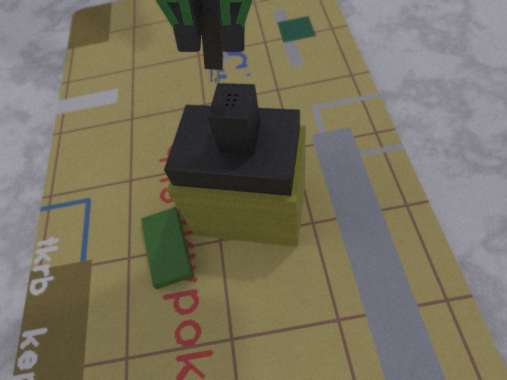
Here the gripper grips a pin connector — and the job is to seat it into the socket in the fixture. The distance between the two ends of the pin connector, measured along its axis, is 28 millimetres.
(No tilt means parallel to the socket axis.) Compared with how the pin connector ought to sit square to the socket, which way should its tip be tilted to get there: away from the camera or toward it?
Toward it

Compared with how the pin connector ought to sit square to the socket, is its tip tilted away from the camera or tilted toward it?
Away from the camera

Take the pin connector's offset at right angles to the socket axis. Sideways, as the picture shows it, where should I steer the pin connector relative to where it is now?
Further right

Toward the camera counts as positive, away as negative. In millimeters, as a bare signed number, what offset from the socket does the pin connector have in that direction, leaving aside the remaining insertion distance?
-1.0

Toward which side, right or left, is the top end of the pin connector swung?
right

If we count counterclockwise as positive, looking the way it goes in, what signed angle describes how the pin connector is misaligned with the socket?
9.5°

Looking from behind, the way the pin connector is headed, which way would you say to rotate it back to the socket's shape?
Clockwise.

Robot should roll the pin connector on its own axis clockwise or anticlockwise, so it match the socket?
clockwise
